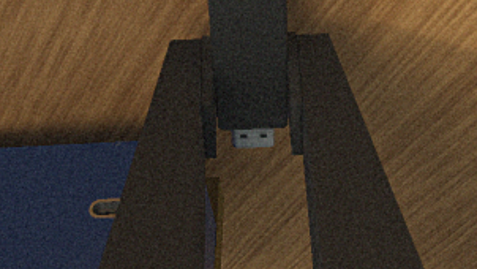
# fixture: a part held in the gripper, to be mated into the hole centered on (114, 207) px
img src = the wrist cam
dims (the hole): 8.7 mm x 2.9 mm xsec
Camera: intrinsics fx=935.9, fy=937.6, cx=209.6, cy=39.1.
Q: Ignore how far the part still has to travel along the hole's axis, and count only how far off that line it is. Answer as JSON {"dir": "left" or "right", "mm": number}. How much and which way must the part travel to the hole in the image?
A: {"dir": "left", "mm": 29}

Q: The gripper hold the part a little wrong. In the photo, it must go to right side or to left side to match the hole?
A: Left side

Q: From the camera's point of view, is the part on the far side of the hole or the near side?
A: The far side

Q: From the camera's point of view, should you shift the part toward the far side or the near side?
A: The near side

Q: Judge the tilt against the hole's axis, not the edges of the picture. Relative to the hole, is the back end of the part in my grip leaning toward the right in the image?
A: Yes

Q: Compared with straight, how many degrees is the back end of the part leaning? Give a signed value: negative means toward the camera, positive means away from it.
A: +6.3°

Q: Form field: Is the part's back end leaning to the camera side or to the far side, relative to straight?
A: The back end leans 6.3° to the far side.

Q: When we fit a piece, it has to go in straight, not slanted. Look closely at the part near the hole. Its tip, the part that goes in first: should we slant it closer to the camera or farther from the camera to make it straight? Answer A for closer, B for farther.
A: B
